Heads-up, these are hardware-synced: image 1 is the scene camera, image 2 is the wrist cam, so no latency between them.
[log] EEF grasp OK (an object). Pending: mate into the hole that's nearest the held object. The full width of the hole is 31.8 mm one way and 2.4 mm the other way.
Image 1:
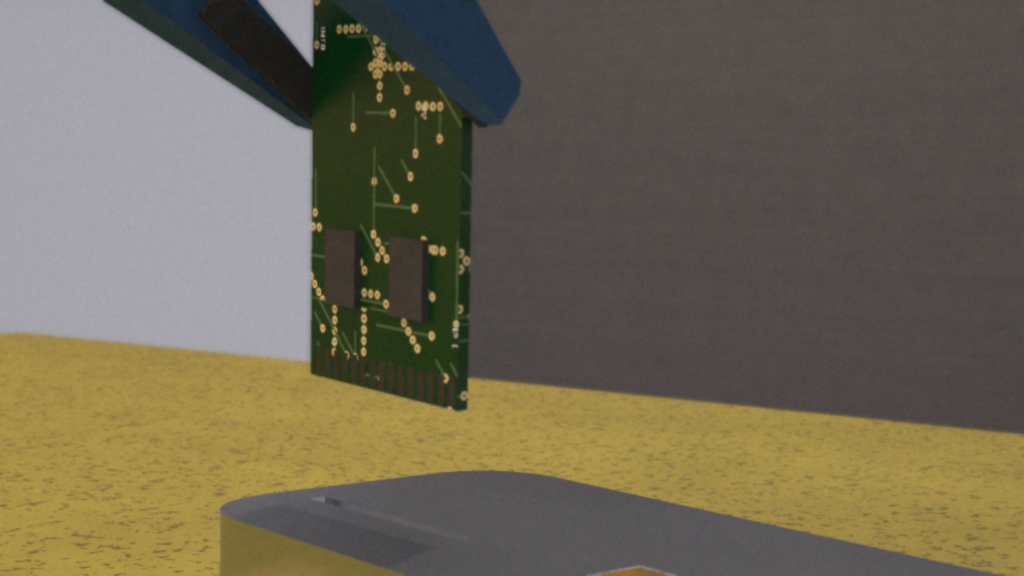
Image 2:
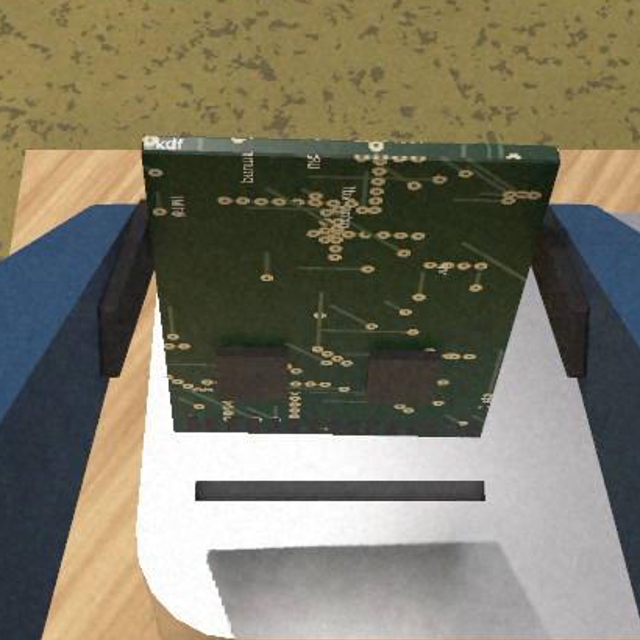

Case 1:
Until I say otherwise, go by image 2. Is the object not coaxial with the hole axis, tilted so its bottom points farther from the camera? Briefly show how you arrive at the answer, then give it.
Bottom at (327, 428)
50 mm back along its center line: (351, 156)
If it were straight, that would be at (322, 137)
The difference has a component of 18.8 px closer to the camera
At about 10.79 px/mm, that's 18.8 / 10.79 = 1.7 mm
Its rear end leans asin(1.7 / 50) = 2° that way, so its bottom points farther from the camera
Answer: yes

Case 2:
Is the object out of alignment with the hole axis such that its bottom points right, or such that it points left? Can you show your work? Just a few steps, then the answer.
Bottom at (327, 428)
50 mm back along its center line: (351, 156)
If it were straight, that would be at (322, 137)
The difference has a component of 28.8 px right
At about 13.31 px/mm, that's 28.8 / 13.31 = 2.2 mm
Its rear end leans asin(2.2 / 50) = 3° that way, so its bottom points left
Answer: left

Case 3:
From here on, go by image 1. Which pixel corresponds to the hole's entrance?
(388, 517)

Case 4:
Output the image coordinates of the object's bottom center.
(384, 391)

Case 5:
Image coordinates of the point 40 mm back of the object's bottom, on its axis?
(388, 66)

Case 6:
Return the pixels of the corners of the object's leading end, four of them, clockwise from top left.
(310, 374), (320, 373), (467, 410), (456, 412)

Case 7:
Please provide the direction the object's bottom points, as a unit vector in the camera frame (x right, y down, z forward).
[-0.02, 0.99, 0.11]

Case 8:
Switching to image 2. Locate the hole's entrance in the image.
(339, 490)

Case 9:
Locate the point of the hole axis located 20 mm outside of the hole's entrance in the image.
(339, 409)

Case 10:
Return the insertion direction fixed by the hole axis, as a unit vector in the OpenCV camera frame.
[0.00, 0.61, 0.79]

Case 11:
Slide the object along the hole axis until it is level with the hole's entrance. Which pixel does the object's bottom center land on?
(328, 490)

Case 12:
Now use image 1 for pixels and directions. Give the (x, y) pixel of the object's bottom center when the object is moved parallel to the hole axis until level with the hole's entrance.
(382, 515)

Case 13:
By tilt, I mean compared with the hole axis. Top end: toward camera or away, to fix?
away

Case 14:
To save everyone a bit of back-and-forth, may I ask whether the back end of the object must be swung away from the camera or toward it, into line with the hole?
Away
